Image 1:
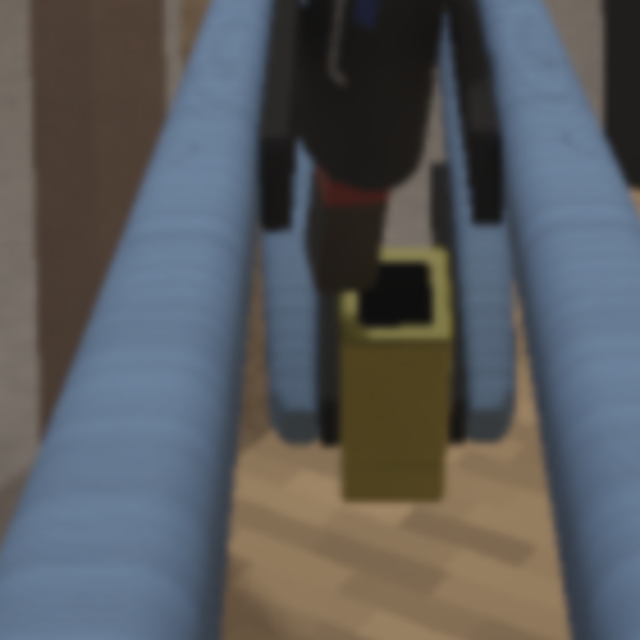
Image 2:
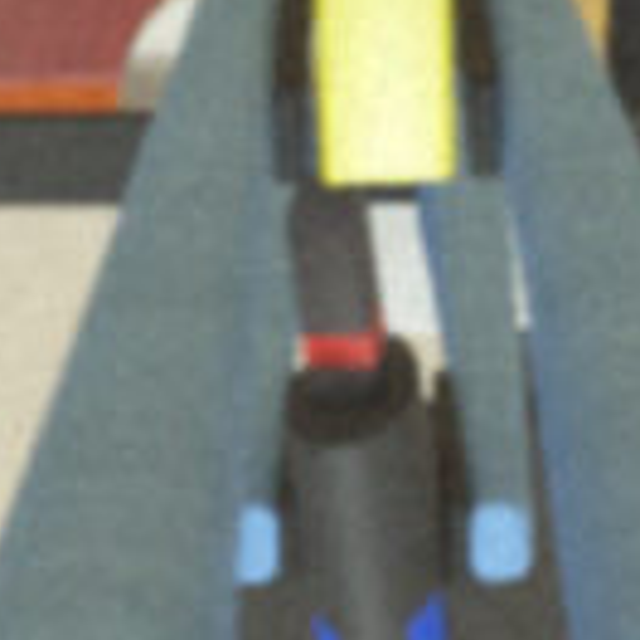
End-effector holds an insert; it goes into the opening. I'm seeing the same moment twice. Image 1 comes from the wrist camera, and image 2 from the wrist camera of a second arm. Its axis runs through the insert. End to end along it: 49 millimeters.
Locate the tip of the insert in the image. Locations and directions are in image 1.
[337, 276]

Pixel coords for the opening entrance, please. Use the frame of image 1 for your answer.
[395, 293]

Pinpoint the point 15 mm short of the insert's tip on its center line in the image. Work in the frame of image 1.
[356, 139]

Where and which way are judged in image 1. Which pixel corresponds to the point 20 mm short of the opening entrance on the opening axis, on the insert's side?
[398, 133]

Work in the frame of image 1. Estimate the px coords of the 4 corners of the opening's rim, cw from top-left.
[359, 263], [428, 263], [432, 324], [360, 325]

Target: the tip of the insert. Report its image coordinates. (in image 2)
[323, 181]

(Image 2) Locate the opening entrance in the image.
[387, 146]

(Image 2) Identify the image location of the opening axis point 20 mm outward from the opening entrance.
[394, 378]

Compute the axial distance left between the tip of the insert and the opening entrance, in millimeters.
3.2

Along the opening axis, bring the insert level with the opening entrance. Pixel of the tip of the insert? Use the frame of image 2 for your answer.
[321, 144]

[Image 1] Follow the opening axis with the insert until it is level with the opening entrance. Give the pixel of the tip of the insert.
[337, 299]

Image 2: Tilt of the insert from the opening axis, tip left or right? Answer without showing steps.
left

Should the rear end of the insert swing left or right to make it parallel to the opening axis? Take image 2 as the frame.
left

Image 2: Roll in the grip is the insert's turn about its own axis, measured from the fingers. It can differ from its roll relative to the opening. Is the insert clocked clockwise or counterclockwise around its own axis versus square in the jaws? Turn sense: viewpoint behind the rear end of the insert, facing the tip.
counterclockwise

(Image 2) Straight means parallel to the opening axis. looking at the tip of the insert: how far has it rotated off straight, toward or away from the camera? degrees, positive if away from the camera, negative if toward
+7°

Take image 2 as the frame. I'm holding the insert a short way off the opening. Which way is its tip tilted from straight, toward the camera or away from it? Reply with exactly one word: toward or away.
away

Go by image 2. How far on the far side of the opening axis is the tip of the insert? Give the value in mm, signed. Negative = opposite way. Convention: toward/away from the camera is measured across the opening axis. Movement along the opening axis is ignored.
0.6
